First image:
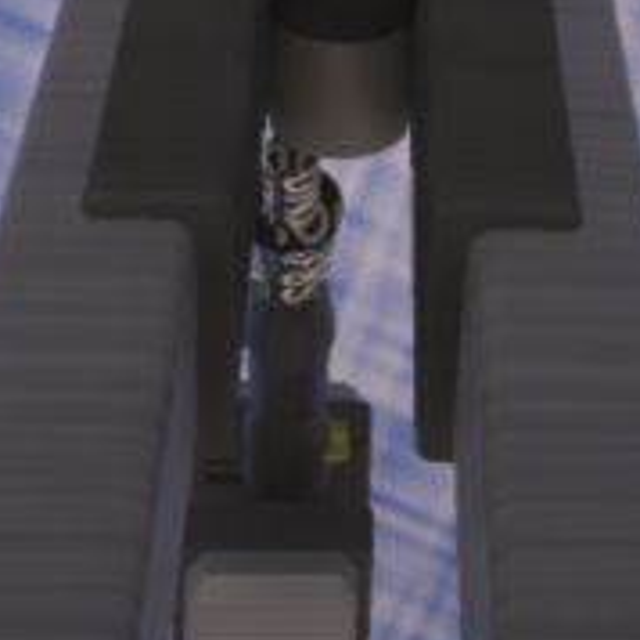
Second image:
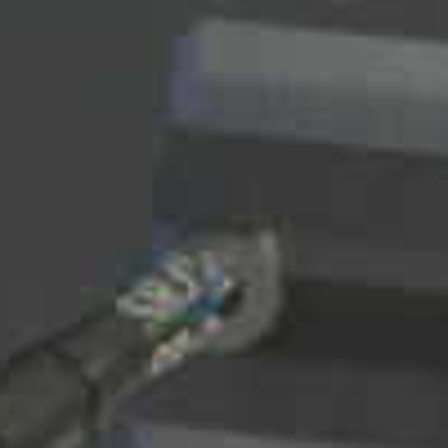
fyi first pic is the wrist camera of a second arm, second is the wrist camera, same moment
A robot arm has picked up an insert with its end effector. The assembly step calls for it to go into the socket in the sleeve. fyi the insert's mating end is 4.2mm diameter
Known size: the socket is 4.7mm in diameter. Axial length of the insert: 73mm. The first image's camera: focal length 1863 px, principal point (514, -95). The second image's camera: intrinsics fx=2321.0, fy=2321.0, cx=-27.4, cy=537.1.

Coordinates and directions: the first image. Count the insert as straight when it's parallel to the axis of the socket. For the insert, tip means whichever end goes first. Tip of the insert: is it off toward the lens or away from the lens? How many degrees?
Toward the lens, 25°

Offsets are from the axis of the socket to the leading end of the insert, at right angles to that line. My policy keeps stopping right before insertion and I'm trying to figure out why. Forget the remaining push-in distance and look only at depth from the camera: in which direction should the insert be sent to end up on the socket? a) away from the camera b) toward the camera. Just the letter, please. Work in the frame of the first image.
b

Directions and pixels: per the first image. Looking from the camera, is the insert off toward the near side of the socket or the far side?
Far side

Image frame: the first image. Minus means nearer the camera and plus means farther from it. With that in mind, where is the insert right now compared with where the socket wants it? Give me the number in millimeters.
+0.9 mm

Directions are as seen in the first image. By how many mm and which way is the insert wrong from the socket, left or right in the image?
3.4 mm left

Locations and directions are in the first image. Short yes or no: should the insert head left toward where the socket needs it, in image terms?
No
